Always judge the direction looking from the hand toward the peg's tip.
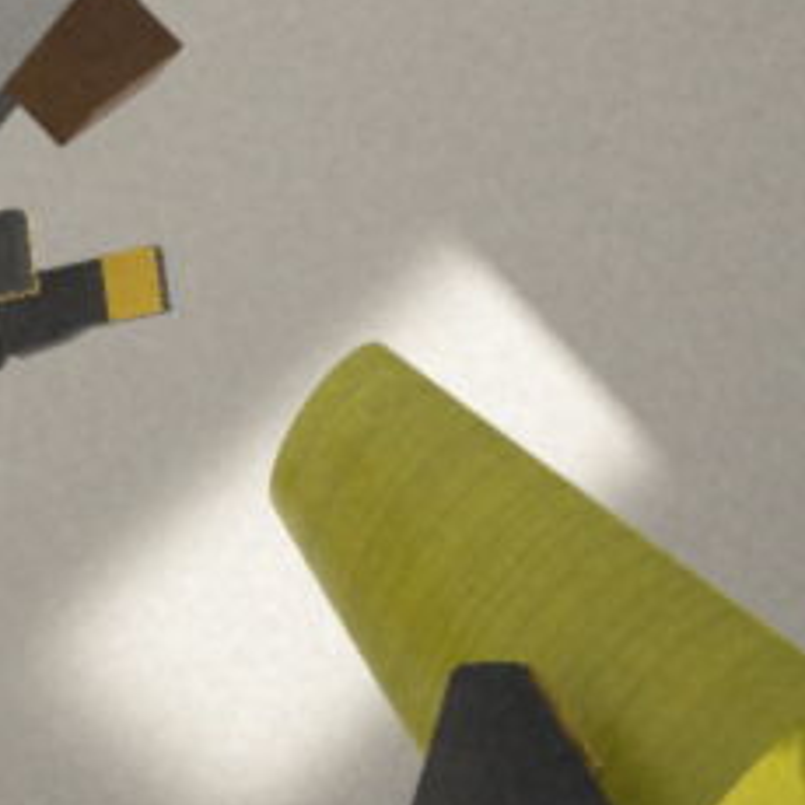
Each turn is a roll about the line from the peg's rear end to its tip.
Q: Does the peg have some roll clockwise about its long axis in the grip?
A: Yes
